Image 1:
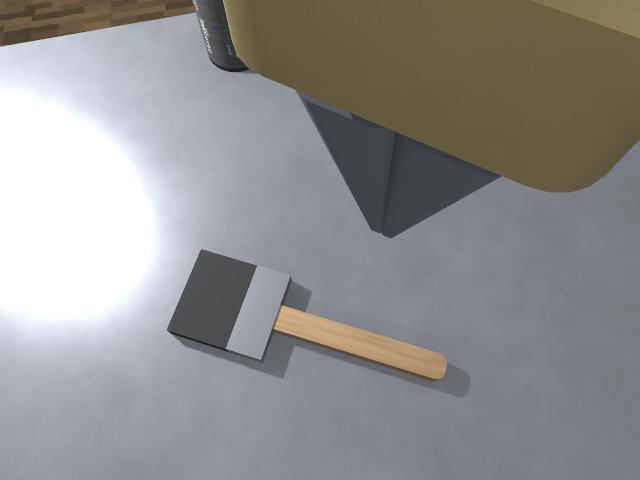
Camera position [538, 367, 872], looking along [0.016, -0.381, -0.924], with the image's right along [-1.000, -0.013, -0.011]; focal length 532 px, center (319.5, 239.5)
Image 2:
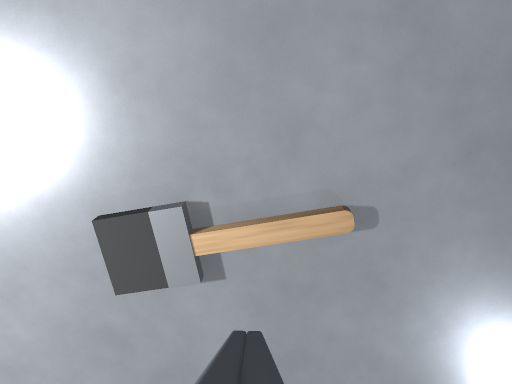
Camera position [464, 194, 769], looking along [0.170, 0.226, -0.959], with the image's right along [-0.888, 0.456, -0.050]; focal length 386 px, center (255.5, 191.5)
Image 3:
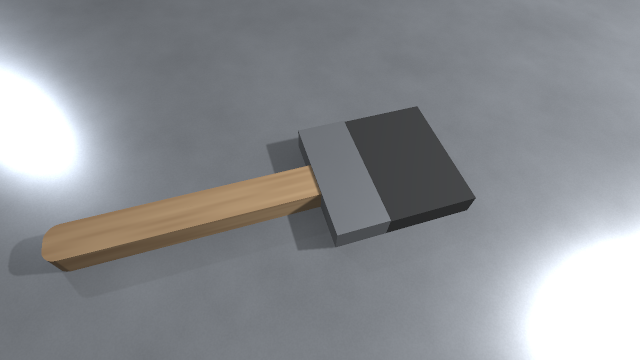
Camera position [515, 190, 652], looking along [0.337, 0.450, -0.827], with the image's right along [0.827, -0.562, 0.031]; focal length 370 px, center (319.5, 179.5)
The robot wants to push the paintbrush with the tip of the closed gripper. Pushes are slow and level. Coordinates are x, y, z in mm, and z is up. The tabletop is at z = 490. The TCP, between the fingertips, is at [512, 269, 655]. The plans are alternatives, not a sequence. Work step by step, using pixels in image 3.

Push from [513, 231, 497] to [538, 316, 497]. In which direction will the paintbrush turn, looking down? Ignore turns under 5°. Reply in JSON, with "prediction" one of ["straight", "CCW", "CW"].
Center of mass: [317, 185]
Path: [245, 329] to [212, 158]
Looking along the push, its line passes 48 mm left of the center of mass.
Pushing on the left turns it clockwise.
Answer: {"prediction": "CW"}

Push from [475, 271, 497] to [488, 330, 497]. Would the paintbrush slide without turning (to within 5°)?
Center of mass: [317, 185]
Path: [117, 299] to [105, 183]
Looking along the push, its line passes 98 mm left of the center of mass.
Pushing on the left turns it clockwise.
Answer: No

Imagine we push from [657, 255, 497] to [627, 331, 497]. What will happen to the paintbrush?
Center of mass: [317, 185]
Path: [456, 140] to [334, 81]
Looking along the push, its line passes 69 mm right of the center of mass.
Pushing on the right turns it counterclockwise.
Answer: It slides, and turns counterclockwise by about 25° (seen from above).

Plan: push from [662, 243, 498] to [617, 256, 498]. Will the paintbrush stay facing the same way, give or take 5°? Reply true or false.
Center of mass: [317, 185]
Path: [479, 150] to [402, 169]
Looking along the push, its line passes 4 mm left of the center of mass.
That leaves almost no lever to turn it.
Answer: true

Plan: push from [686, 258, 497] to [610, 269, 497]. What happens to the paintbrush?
Center of mass: [317, 185]
Path: [487, 116] to [376, 160]
The line of the push goes through the center of mass.
That leaves almost no lever to turn it.
Answer: It slides along with almost no turn.

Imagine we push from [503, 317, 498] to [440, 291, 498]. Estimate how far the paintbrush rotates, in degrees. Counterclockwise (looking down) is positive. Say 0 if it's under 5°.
Center of mass: [317, 185]
Path: [144, 188] to [12, 304]
Looking along the push, its line passes 68 mm right of the center of mass.
Pushing on the right turns it counterclockwise.
Answer: 11
